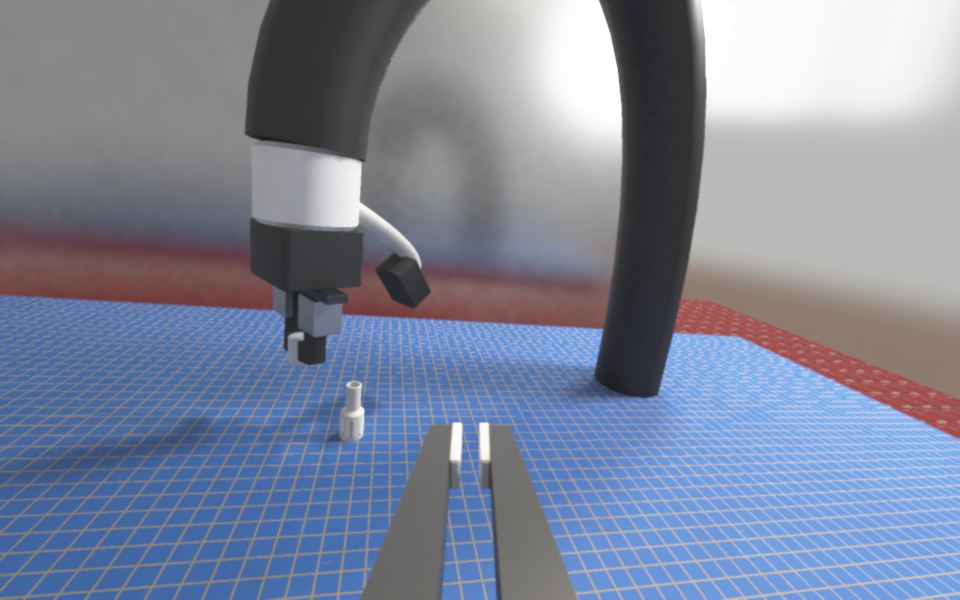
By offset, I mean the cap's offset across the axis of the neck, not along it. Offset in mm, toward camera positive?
-14.6 mm
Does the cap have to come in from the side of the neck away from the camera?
Yes
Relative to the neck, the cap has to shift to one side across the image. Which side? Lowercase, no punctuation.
right
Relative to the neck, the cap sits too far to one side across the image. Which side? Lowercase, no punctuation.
left
